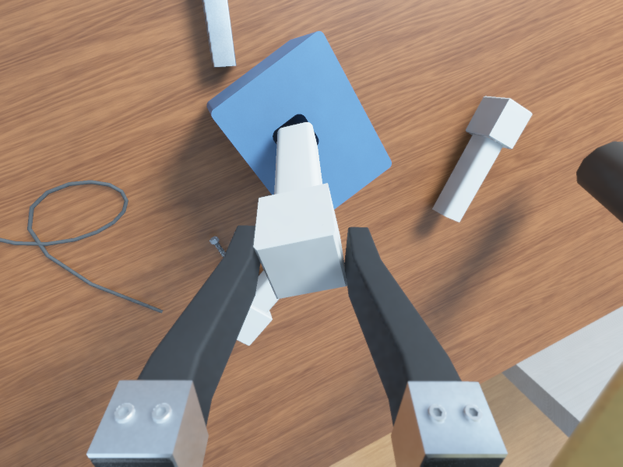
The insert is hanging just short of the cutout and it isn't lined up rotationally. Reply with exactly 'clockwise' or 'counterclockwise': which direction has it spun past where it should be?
clockwise
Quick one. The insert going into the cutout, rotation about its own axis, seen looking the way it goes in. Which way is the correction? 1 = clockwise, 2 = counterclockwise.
2
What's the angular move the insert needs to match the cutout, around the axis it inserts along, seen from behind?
18 degrees counterclockwise
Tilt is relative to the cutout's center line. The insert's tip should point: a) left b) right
a
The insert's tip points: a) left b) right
b
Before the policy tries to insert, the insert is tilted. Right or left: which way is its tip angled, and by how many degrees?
Right, 14 degrees
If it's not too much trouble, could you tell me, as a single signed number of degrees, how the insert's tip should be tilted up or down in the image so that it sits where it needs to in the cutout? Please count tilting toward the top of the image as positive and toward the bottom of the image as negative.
-16°
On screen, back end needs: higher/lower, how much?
Higher, 16°
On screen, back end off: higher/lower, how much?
Lower, 16°
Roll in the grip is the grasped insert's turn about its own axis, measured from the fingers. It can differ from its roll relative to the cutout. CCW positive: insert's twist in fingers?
+14°
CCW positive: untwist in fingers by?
-14°
